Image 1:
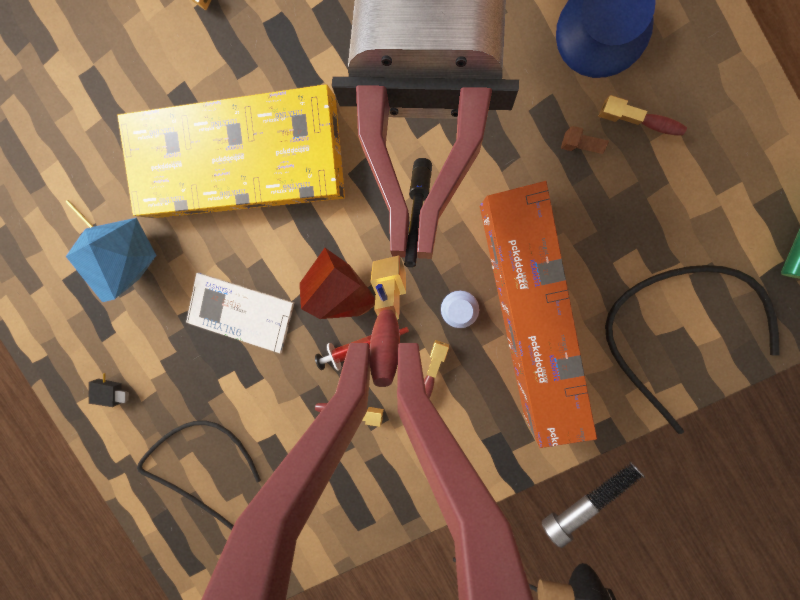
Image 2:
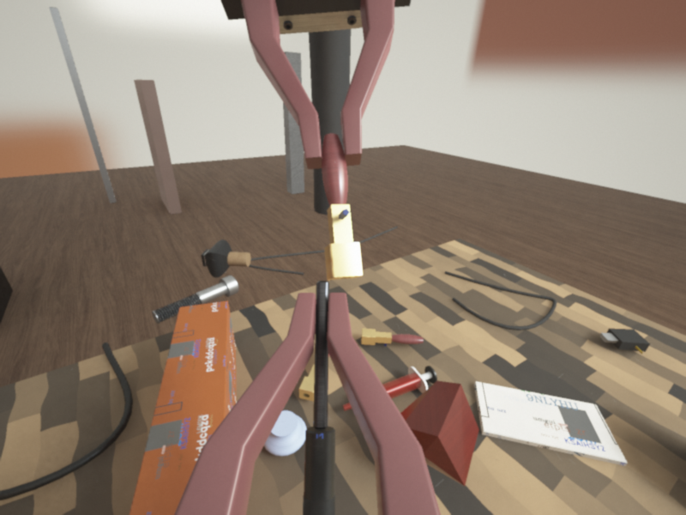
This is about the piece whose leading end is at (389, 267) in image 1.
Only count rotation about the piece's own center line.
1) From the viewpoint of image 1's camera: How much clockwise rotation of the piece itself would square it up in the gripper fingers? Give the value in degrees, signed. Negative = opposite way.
+15
